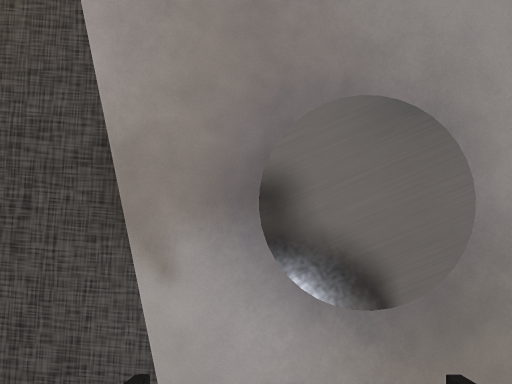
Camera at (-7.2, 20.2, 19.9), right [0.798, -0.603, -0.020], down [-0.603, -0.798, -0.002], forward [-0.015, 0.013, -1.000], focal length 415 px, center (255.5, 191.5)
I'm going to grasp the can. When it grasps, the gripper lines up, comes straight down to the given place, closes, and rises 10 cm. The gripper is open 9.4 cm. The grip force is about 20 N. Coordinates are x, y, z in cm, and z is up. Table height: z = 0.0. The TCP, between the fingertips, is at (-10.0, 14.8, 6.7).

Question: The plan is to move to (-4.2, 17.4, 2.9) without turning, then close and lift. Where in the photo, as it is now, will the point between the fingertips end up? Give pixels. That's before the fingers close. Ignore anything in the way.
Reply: (365, 202)

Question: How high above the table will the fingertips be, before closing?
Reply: 2.9 cm

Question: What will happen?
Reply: It's held firmly, and lifts cleanly.

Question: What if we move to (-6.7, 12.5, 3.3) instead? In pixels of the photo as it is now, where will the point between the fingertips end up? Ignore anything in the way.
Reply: (390, 340)

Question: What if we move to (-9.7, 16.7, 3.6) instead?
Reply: (266, 303)
